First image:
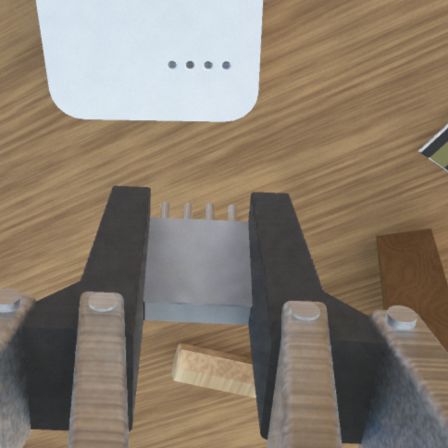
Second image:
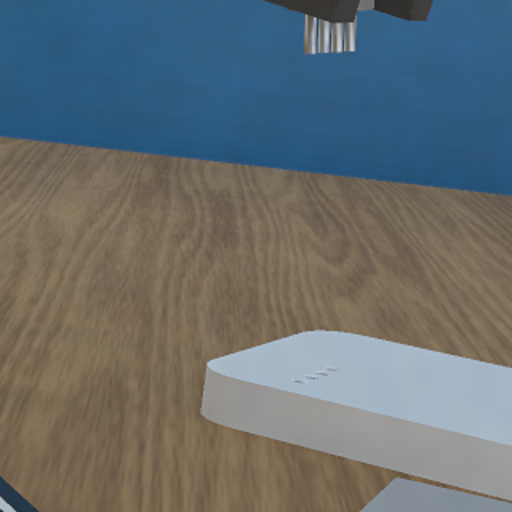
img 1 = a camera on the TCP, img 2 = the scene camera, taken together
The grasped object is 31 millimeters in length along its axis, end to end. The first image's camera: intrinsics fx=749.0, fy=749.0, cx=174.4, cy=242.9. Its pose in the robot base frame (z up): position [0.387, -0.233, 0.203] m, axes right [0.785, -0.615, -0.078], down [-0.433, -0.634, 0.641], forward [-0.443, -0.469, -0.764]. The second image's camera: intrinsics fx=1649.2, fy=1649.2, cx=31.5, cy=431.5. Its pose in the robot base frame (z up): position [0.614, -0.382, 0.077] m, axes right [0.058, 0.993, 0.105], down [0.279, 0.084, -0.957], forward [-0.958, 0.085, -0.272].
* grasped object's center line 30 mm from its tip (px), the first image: (197, 309)
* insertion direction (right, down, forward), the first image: [0.08, -0.64, 0.76]
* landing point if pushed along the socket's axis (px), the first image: (209, 83)
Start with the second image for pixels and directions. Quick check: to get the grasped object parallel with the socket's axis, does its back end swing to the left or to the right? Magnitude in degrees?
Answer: right, 6.4 degrees
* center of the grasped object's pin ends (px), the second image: (329, 52)
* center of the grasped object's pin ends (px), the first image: (198, 206)
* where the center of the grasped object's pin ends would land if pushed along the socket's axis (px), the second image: (281, 370)
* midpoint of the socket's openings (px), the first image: (198, 65)
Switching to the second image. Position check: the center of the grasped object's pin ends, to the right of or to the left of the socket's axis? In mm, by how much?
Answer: left, 6.4 mm
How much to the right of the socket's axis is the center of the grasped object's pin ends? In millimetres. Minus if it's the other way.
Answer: -6.4
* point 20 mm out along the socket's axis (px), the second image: (333, 268)
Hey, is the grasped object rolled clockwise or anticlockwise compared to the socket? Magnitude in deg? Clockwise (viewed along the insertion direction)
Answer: clockwise, 3.5 degrees
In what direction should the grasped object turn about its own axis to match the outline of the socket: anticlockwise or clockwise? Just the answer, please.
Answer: anticlockwise
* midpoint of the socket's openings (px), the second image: (316, 374)
